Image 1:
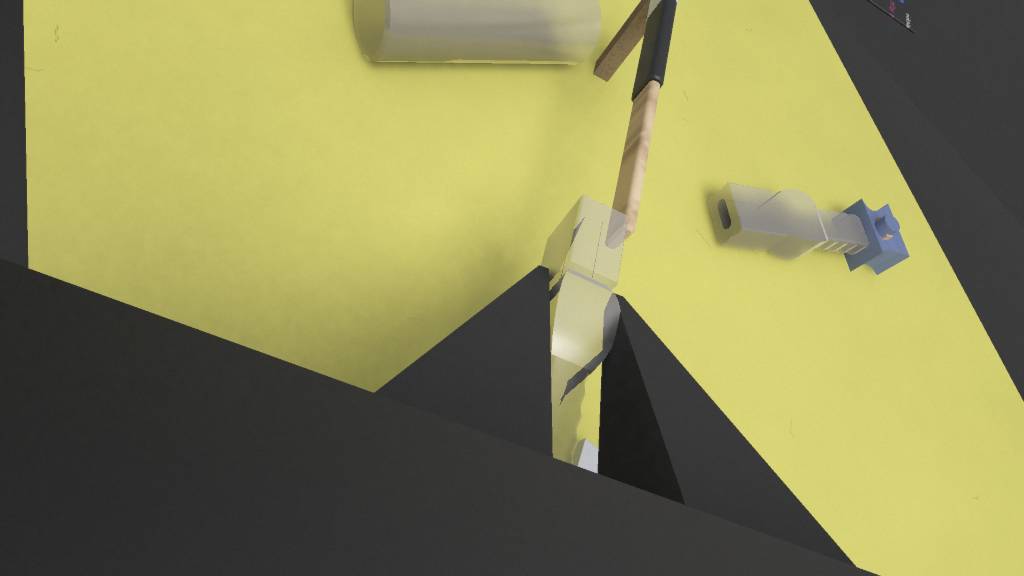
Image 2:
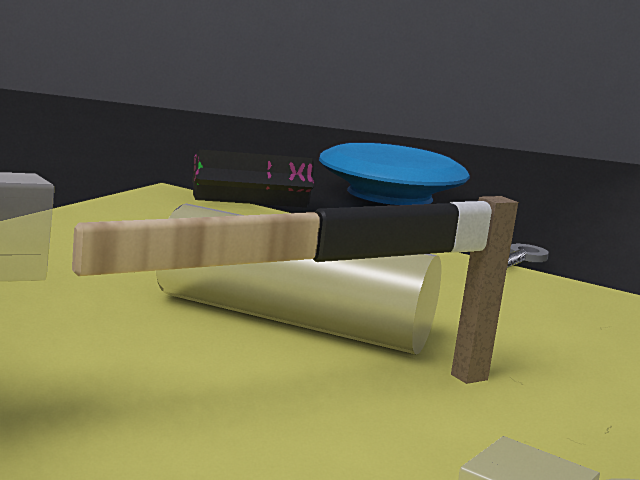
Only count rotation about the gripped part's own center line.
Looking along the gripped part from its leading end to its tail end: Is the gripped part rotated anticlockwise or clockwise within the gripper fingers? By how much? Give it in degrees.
9 deg anticlockwise

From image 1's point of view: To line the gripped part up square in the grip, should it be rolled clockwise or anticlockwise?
Anticlockwise

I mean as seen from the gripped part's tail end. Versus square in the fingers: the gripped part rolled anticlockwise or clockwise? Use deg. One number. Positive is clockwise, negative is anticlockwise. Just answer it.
9
